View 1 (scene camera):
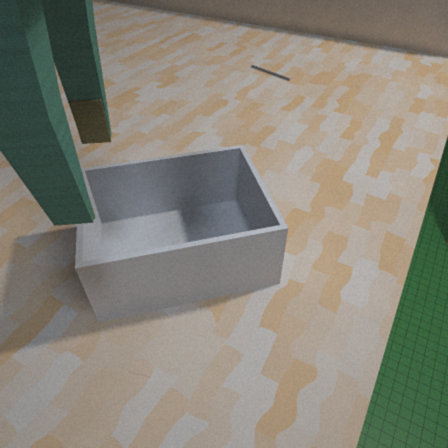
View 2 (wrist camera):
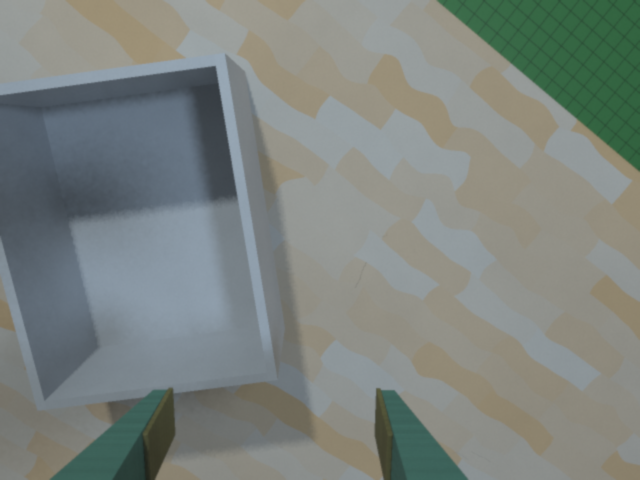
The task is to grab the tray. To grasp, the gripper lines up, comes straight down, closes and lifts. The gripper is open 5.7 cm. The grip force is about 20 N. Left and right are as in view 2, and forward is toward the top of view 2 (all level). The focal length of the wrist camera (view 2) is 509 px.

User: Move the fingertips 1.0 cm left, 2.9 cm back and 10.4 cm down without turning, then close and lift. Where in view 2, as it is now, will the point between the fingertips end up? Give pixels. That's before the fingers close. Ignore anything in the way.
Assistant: [271, 352]

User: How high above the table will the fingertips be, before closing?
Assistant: 2.2 cm

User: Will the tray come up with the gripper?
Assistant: No

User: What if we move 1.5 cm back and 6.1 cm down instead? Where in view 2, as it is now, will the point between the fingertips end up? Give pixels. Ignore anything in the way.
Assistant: [286, 364]

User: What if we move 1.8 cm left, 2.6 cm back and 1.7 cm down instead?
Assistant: [225, 454]

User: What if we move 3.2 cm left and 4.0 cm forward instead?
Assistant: [151, 275]

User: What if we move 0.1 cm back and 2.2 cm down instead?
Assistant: [279, 377]

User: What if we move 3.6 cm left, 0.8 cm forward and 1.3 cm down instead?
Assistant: [159, 364]

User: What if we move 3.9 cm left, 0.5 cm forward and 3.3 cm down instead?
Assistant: [168, 347]

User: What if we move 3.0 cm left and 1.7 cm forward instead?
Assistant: [166, 356]

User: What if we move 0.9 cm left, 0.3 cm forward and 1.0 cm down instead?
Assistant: [247, 385]
